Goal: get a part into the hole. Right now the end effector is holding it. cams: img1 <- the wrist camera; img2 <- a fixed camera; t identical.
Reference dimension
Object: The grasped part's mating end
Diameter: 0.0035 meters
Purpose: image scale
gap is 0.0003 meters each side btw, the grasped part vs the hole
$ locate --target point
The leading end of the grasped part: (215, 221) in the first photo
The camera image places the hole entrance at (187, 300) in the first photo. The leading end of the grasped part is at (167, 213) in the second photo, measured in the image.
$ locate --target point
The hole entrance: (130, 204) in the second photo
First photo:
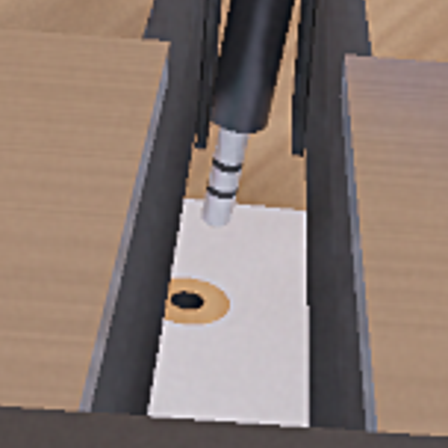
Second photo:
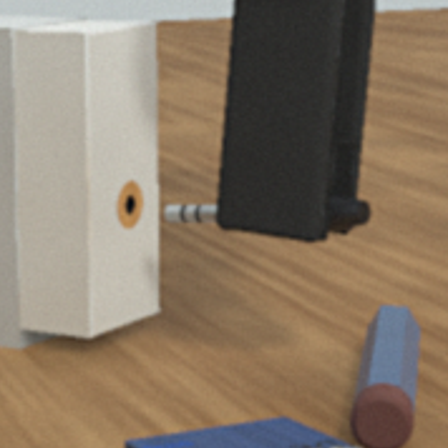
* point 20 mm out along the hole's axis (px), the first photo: (207, 144)
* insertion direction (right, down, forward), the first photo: [-0.14, 0.96, 0.24]
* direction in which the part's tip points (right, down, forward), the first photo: [-0.20, 0.92, 0.32]
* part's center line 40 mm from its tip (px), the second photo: (342, 212)
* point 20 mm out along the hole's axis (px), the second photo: (215, 212)
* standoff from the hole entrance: 0.0102 m
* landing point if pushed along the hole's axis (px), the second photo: (124, 210)
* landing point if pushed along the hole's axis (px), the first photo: (204, 299)
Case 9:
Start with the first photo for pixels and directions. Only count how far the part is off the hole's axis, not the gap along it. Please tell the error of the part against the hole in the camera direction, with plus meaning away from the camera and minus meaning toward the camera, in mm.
+0.9 mm
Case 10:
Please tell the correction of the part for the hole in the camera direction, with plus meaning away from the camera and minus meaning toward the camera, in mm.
-0.9 mm
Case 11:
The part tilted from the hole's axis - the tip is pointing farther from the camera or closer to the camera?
farther
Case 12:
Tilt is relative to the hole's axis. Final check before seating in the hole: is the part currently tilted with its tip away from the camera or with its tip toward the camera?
It is tilted with its tip 5° away from the camera.
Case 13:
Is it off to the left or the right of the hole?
right
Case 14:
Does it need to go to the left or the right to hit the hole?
left
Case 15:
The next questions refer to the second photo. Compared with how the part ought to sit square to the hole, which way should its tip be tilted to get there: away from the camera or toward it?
Toward it
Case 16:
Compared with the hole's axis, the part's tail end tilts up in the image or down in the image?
up
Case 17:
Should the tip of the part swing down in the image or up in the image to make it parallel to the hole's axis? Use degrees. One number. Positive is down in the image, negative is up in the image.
-4
